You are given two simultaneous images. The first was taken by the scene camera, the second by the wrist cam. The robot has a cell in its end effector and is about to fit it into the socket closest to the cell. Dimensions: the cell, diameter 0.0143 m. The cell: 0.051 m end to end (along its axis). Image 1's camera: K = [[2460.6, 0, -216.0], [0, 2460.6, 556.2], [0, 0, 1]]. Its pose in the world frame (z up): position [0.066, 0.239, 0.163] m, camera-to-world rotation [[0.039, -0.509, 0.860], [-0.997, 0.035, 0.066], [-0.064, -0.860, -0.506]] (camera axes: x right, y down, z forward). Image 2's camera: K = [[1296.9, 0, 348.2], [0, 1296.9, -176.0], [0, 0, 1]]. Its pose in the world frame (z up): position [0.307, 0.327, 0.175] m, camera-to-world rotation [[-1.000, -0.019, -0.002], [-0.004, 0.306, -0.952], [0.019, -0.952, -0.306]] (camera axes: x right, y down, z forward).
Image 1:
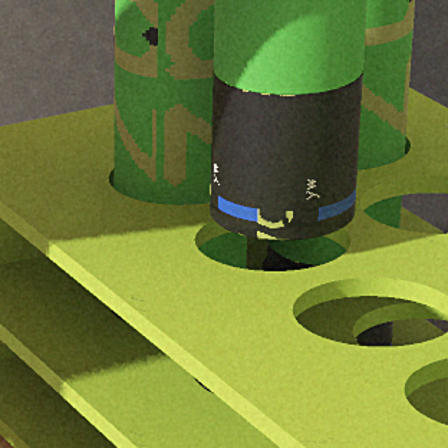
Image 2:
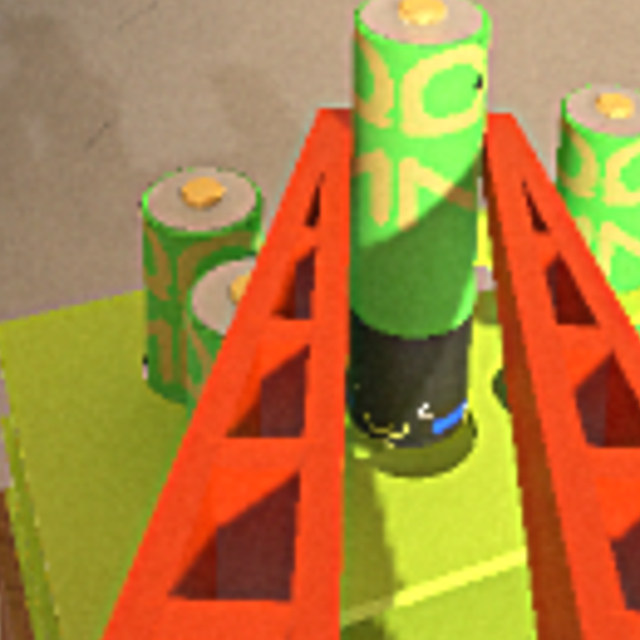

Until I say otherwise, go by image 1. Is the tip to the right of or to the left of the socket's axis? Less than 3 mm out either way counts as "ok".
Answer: ok
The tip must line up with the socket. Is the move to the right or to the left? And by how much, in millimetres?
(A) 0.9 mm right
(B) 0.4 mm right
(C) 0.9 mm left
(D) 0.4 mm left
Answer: C
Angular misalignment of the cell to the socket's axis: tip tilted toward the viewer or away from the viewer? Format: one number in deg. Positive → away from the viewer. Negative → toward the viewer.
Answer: 0
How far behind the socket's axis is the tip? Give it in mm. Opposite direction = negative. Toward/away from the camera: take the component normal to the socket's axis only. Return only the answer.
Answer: 0.7
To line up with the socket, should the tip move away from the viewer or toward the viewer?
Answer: Toward
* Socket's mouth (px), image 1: (272, 239)
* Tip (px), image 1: (281, 214)
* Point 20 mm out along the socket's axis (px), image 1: (279, 48)
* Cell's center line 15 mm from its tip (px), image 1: (287, 71)
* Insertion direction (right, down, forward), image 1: [0.06, 0.86, 0.51]
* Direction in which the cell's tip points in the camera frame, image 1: [0.06, 0.86, 0.51]
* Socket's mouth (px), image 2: (410, 427)
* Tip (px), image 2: (406, 403)
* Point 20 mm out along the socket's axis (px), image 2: (416, 282)
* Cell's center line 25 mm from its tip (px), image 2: (413, 220)
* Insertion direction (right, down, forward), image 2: [-0.02, 0.95, 0.31]
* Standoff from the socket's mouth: 2.5 mm
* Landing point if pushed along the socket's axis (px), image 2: (405, 421)
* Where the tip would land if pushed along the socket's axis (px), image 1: (280, 237)
